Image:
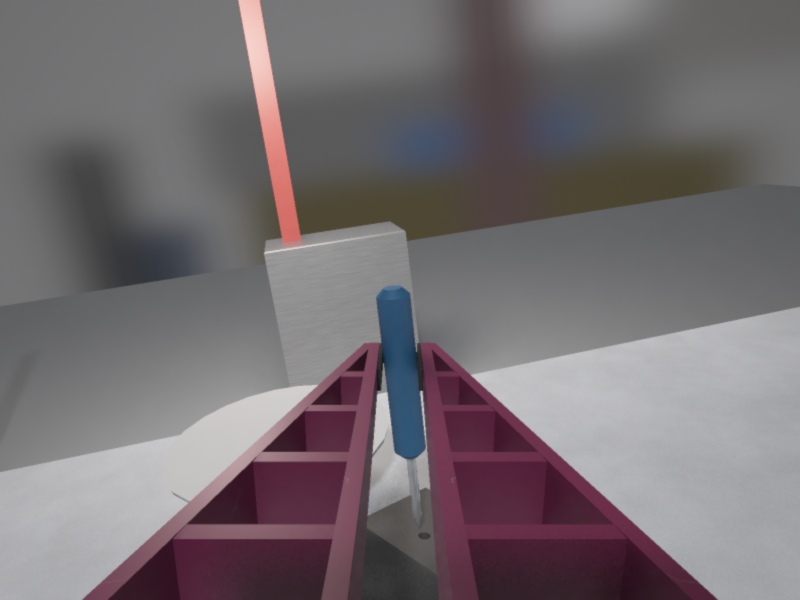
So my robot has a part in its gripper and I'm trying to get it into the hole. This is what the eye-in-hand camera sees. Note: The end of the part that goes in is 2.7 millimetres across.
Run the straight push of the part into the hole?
No. Swing the part's tail end 6° right and 6° away from the camera, pivoting on its tip. Shift the part 1.7 mm right and 1.7 mm away from the camera. Then slide it straight in.
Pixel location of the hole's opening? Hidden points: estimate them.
[424, 535]
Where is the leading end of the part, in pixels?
[418, 525]
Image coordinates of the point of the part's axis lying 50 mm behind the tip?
[400, 365]
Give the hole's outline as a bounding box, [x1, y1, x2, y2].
[418, 532, 430, 539]
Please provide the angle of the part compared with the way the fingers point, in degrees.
90°
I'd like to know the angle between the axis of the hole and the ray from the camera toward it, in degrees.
57°
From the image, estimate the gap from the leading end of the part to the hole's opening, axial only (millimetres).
4.3 mm
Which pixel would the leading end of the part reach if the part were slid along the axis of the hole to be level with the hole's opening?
[418, 539]
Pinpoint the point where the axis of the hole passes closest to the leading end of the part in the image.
[424, 522]
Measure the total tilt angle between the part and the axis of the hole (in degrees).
8°
